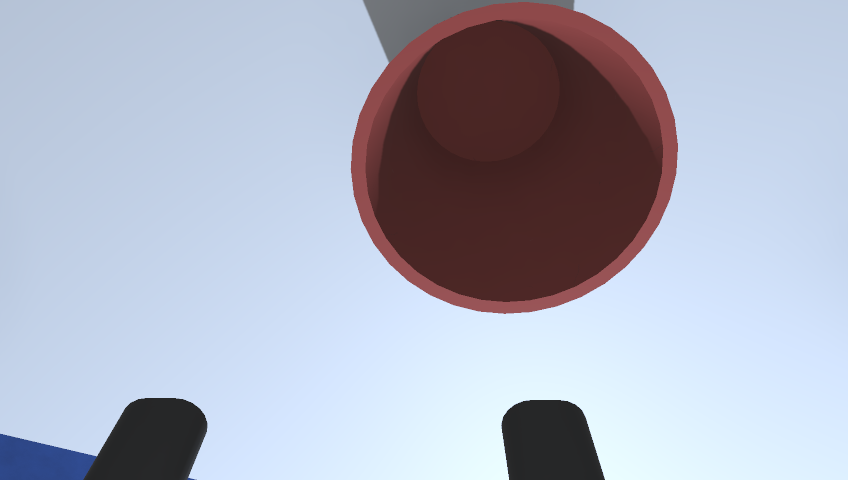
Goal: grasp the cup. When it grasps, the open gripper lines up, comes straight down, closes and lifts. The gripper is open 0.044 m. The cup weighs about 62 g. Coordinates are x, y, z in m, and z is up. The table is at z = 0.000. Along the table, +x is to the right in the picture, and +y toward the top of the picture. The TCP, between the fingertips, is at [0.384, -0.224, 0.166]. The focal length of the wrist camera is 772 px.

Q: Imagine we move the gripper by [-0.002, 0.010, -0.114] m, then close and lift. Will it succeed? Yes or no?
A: Yes

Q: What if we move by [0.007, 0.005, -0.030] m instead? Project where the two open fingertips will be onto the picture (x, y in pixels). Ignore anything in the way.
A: [285, 299] and [524, 300]

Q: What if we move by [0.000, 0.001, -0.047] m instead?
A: [266, 275] and [480, 276]

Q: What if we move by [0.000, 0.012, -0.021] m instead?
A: [232, 288] and [492, 289]

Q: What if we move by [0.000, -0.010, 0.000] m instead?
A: [215, 476] and [498, 477]

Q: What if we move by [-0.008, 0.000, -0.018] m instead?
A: [189, 357] and [446, 358]
